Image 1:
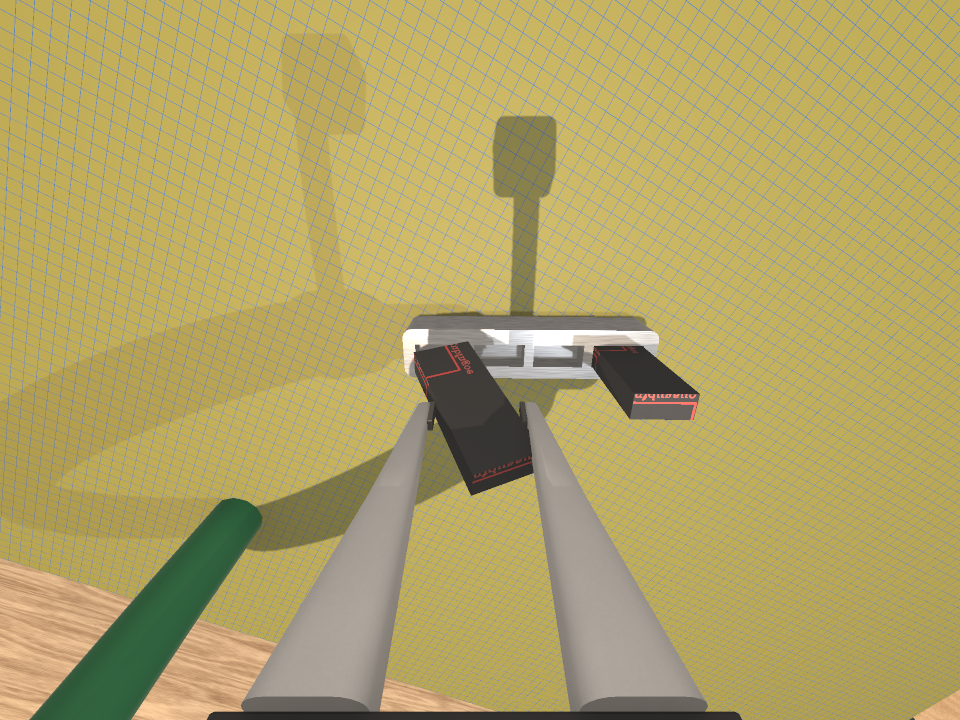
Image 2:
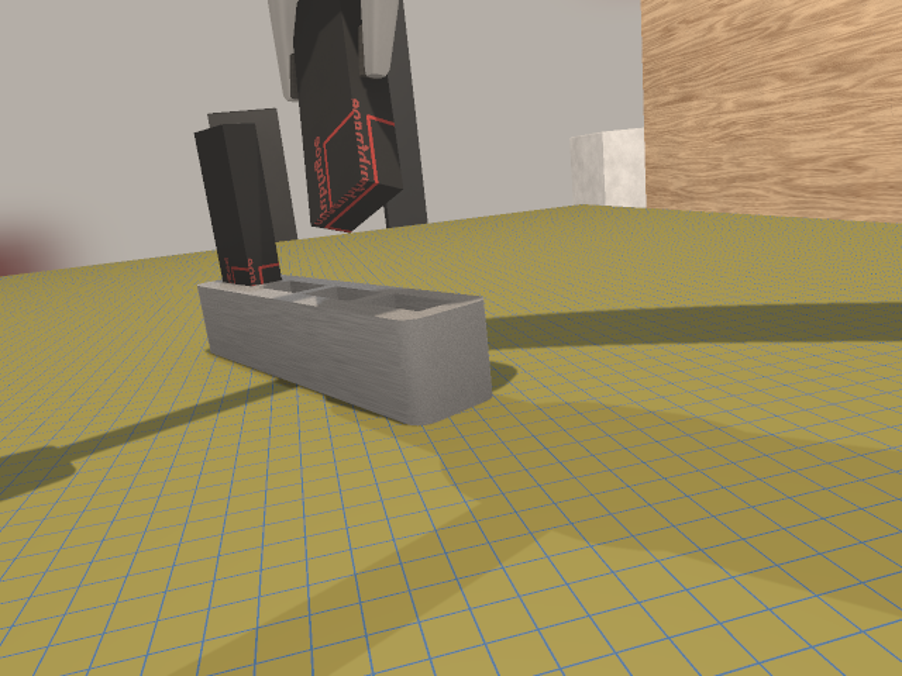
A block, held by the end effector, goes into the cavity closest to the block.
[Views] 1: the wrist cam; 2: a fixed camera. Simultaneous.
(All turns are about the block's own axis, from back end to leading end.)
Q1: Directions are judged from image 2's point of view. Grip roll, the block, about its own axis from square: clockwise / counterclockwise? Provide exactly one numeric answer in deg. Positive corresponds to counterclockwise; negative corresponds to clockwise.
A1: +4
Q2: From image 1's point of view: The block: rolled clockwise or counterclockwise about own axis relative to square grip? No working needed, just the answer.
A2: Clockwise
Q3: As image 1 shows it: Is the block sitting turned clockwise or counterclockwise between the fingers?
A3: Clockwise
